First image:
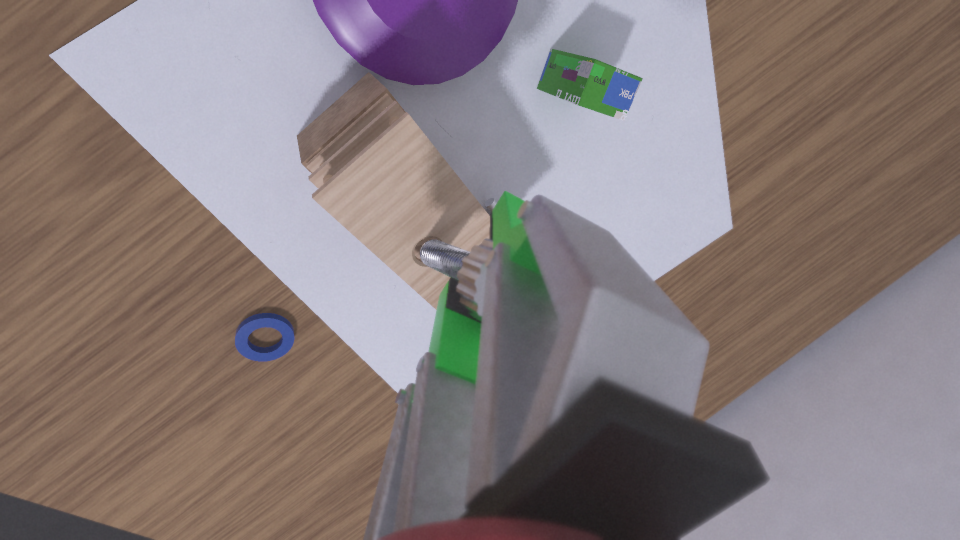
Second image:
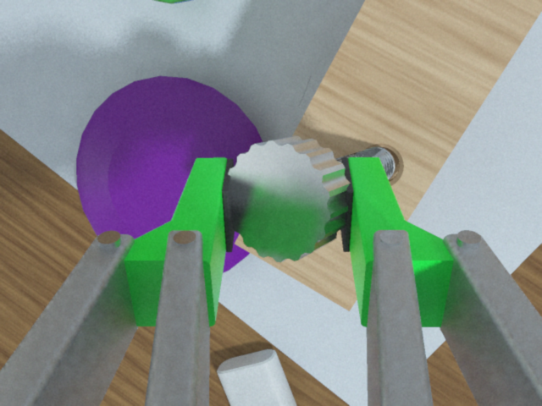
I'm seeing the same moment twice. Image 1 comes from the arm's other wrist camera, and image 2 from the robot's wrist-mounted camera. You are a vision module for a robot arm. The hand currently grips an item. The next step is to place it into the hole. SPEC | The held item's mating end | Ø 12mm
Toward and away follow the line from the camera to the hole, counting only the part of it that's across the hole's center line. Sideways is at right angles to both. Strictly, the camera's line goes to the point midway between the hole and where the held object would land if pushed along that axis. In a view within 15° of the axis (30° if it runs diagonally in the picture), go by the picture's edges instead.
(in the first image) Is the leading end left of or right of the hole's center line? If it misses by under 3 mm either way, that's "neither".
neither

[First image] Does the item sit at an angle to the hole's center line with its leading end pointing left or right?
Left

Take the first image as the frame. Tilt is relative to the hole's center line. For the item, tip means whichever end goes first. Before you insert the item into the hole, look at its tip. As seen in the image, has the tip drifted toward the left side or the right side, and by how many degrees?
The left side, 14.9 degrees

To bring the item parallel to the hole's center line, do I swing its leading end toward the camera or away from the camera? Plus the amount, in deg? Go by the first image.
Toward, 11.5°

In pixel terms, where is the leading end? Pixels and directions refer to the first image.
x=432, y=252

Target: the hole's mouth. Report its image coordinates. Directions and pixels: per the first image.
x=428, y=251

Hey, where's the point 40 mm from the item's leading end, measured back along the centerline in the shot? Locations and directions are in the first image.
x=477, y=272

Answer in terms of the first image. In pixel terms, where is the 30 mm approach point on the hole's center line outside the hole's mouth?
x=450, y=288

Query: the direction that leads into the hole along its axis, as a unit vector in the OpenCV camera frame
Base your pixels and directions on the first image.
[-0.36, -0.49, 0.79]

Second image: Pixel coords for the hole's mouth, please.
x=380, y=166

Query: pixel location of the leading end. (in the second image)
x=378, y=165

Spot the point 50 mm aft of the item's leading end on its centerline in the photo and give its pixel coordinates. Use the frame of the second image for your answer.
x=302, y=192

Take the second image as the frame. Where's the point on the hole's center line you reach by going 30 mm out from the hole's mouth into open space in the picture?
x=374, y=185

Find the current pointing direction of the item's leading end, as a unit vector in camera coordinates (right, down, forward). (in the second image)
[0.53, -0.19, 0.83]

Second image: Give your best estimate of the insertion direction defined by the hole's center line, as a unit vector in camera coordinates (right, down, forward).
[0.23, -0.24, 0.94]

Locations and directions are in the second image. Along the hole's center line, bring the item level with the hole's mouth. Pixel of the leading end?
x=378, y=164

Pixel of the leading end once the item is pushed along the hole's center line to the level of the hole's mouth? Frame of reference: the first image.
x=430, y=250

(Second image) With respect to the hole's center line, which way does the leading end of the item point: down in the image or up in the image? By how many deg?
Down, 1.0°

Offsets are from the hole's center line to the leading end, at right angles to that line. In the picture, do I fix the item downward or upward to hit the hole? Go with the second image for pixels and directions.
Fix it downward in the picture.

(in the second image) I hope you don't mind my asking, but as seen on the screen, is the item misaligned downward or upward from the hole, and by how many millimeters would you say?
Upward, 0.7 mm
